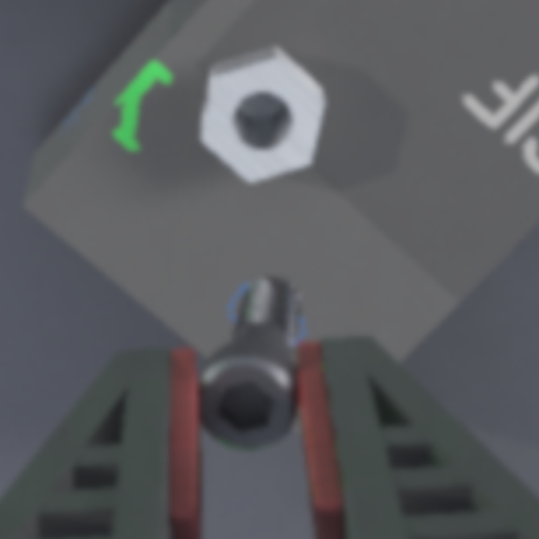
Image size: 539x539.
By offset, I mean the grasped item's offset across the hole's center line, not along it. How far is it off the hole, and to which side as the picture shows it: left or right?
1 mm to the left
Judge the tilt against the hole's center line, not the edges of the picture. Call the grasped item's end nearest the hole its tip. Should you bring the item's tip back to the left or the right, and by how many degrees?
The left, 7°
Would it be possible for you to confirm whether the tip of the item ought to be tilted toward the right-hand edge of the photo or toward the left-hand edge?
It ought to be tilted toward the left-hand edge.
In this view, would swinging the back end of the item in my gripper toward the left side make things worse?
Yes
